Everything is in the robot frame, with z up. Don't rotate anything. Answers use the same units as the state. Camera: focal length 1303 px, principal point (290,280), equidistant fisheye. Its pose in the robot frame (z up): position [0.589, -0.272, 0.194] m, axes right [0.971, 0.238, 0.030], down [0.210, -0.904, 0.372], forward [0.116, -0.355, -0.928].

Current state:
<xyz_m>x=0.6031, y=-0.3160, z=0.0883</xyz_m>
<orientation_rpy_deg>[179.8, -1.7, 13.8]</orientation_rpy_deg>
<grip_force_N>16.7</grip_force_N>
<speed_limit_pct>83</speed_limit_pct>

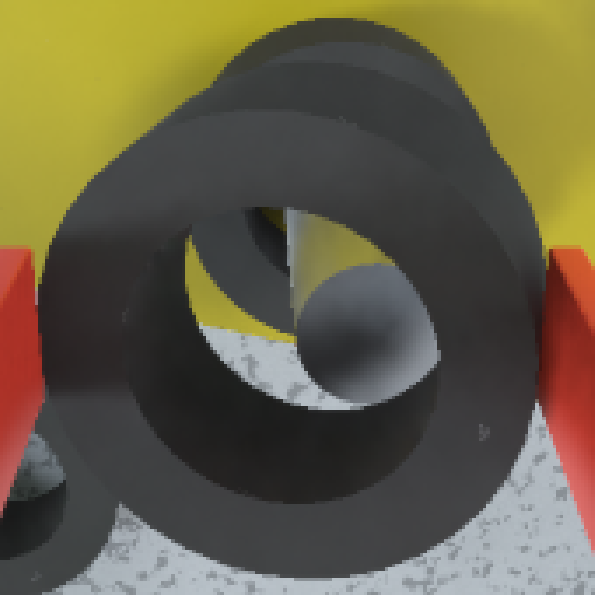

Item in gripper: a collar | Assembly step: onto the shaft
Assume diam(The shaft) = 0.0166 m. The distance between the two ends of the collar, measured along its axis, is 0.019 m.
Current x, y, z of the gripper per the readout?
x=0.6031, y=-0.3160, z=0.0883

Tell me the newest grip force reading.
16.7 N
